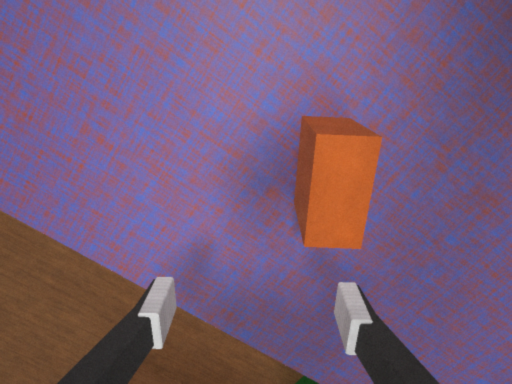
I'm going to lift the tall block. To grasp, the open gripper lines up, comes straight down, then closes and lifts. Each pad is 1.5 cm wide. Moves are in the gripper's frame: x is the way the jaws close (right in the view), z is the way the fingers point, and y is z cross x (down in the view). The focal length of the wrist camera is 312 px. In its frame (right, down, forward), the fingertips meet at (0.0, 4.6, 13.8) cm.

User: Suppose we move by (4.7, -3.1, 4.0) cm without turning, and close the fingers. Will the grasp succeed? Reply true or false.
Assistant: false

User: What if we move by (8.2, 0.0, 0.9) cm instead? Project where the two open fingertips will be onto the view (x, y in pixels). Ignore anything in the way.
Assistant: (354, 286) and (507, 290)

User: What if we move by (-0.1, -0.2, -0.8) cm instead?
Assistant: (168, 303) and (339, 308)

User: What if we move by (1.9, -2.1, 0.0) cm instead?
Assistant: (217, 254) and (387, 258)
